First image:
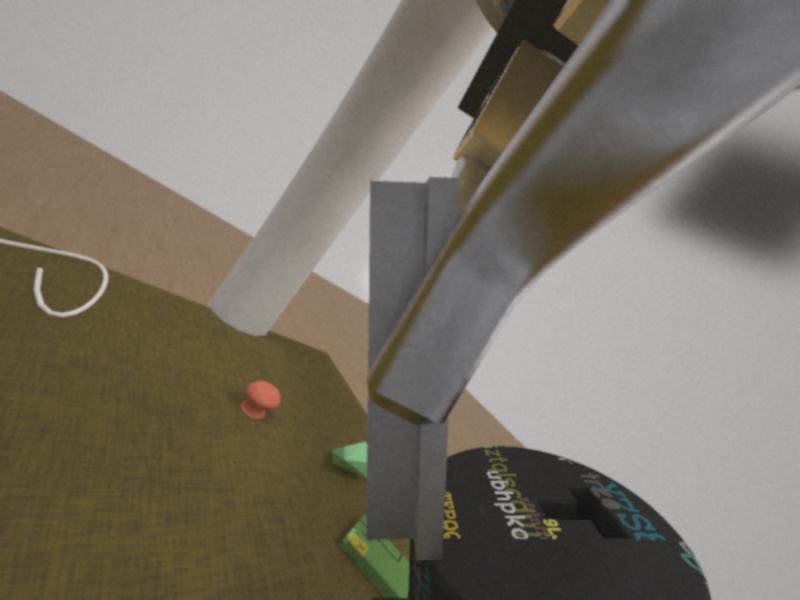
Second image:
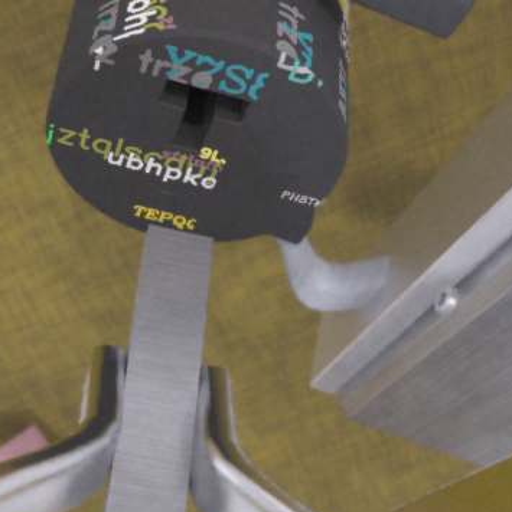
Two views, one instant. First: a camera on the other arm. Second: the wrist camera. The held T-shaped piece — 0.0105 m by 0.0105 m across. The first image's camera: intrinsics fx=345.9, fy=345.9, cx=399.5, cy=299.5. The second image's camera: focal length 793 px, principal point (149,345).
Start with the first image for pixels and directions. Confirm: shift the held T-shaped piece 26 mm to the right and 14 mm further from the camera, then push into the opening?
No. Twist the held T-shaped piece 2 degrees clockwise, as seen from its rear end. Then make that move, and push it straight in.
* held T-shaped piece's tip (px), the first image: (401,529)
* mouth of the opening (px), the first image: (574,509)
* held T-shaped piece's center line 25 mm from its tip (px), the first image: (405,371)
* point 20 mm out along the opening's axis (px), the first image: (586,395)
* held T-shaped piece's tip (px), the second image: (174,249)
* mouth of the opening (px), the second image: (196,121)
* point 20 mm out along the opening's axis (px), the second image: (181,244)
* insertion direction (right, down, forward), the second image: [0.12, -0.87, 0.47]
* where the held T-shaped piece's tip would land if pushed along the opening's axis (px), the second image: (174,248)
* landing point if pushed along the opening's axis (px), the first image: (401,530)
